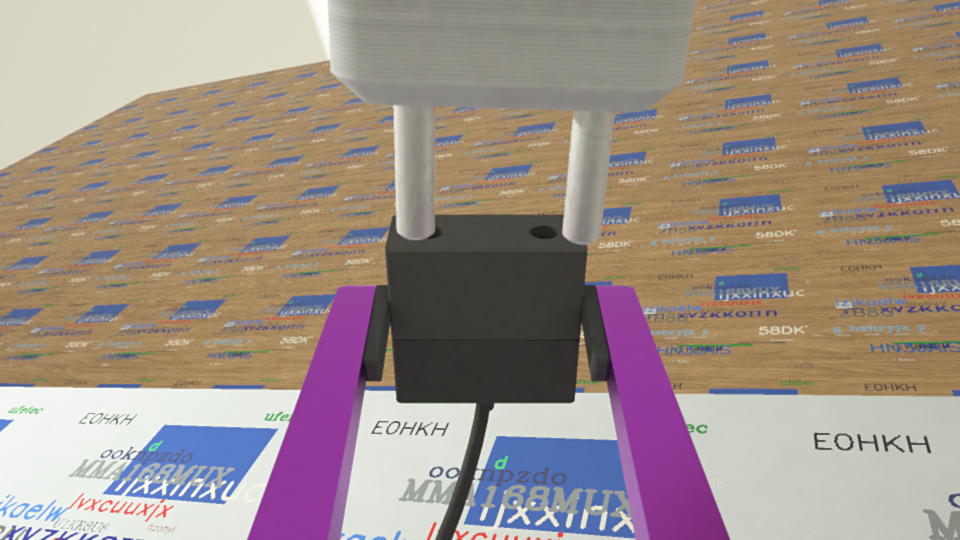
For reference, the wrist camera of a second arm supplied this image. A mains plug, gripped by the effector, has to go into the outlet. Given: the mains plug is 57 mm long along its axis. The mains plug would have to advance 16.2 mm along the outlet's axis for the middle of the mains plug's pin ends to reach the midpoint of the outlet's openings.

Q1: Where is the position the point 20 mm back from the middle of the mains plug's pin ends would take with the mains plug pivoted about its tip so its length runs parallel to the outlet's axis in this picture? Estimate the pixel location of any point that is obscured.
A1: (501, 60)
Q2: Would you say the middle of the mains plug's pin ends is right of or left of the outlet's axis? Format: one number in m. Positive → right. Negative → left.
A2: 0.0017
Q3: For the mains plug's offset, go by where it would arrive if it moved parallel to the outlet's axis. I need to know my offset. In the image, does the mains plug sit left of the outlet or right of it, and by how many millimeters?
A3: Right of it, 1.7 mm
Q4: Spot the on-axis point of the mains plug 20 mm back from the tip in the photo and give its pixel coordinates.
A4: (506, 58)
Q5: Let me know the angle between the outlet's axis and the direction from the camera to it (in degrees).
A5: 63°
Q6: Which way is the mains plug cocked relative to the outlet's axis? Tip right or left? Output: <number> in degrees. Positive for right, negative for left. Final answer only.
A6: -2
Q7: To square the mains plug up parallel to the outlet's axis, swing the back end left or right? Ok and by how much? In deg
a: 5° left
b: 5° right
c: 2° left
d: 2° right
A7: c
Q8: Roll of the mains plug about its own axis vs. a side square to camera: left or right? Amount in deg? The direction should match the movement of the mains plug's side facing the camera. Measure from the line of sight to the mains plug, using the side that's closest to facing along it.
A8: Right, 3°
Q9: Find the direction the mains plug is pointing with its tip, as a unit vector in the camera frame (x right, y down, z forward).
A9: [-0.03, 0.88, 0.47]
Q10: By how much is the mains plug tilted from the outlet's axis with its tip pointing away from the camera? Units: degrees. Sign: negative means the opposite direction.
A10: -3
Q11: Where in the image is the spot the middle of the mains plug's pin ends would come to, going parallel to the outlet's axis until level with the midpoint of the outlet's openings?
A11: (496, 349)
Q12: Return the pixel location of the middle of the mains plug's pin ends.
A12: (498, 236)
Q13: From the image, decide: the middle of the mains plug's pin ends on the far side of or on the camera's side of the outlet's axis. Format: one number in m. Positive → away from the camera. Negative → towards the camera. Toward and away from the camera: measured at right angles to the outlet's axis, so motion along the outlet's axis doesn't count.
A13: -0.0321
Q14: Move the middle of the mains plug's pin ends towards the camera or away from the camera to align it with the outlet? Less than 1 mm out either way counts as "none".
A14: Away
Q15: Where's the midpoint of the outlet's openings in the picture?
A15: (486, 232)
